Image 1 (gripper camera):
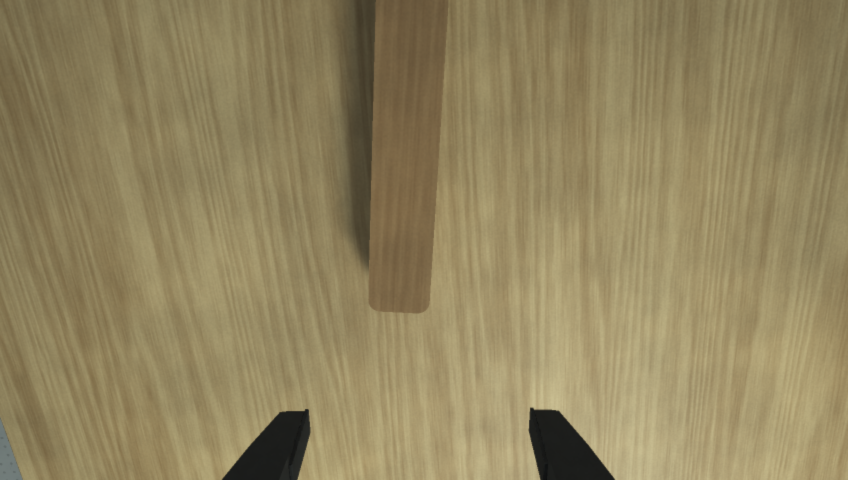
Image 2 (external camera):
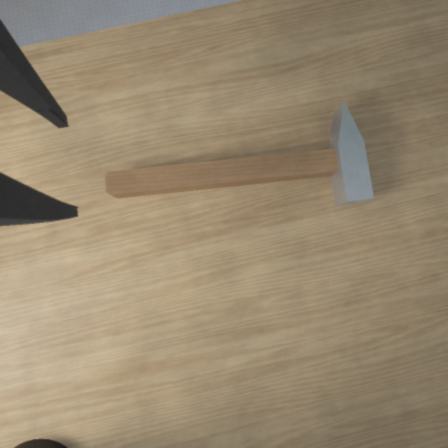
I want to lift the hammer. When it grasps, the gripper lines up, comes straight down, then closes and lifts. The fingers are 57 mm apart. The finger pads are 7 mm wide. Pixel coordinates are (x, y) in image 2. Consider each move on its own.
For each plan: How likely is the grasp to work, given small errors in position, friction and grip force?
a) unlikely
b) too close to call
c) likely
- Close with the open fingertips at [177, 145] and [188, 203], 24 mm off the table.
a
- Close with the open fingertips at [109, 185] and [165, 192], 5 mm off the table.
a
